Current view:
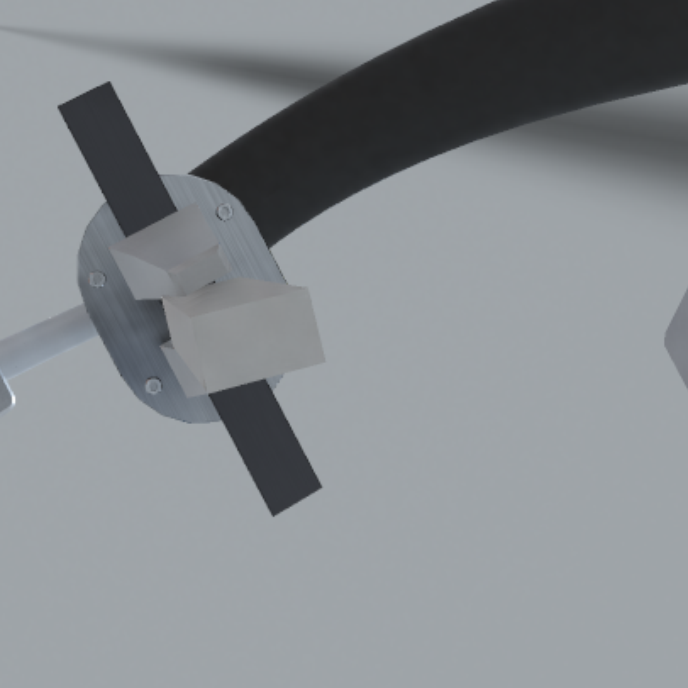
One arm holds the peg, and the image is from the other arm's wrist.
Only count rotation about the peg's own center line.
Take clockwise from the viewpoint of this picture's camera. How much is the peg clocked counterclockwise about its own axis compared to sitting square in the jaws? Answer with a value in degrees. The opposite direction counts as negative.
-14
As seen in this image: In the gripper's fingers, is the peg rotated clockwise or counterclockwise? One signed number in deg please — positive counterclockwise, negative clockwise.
-14
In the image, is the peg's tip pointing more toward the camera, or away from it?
toward
